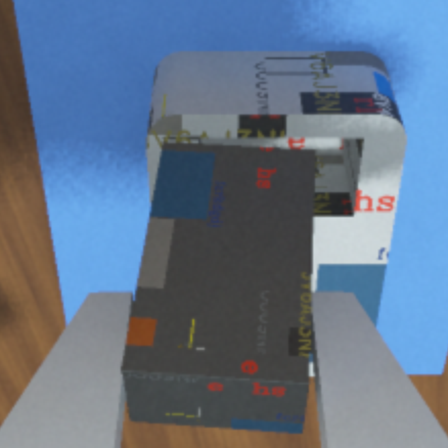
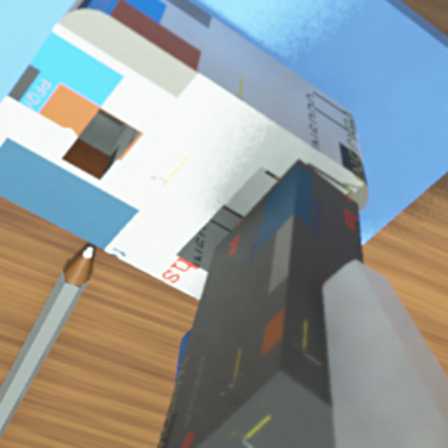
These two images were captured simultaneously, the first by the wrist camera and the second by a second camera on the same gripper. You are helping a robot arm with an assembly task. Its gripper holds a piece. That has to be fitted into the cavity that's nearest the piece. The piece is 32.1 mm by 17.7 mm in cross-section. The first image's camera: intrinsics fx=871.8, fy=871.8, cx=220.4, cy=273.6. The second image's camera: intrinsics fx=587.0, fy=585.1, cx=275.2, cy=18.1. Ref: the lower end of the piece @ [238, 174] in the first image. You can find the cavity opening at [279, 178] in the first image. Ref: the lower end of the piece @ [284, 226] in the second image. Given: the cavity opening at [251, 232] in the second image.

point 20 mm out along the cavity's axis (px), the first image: [283, 235]
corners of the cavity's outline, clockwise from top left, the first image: [198, 138], [364, 138], [354, 216], [200, 216]
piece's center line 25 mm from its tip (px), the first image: [229, 263]
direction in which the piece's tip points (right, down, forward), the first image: [0.09, -0.78, 0.62]
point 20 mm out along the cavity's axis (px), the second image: [247, 304]
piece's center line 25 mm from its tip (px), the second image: [275, 303]
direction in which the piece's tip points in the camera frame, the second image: [0.08, -0.27, 0.96]
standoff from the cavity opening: 3.0 mm
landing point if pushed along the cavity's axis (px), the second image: [284, 216]
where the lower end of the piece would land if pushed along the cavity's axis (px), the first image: [238, 167]
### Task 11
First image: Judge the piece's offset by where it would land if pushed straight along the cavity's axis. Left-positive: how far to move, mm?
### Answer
-8.8 mm
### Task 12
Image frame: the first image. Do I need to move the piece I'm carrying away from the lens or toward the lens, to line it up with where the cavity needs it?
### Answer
I need to move it away from the lens.
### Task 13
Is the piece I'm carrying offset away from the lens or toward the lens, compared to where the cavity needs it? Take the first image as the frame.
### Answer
It's offset toward the lens.
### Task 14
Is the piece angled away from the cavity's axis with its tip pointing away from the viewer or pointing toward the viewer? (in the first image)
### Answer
toward
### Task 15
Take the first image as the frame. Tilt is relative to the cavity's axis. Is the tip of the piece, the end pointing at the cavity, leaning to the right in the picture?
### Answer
Yes
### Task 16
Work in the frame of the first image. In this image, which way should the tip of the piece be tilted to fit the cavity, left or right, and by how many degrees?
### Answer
Left, 6 degrees
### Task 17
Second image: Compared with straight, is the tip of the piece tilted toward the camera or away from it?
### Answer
The tip is tilted 10° away from the camera.
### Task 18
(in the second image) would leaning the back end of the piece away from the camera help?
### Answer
yes
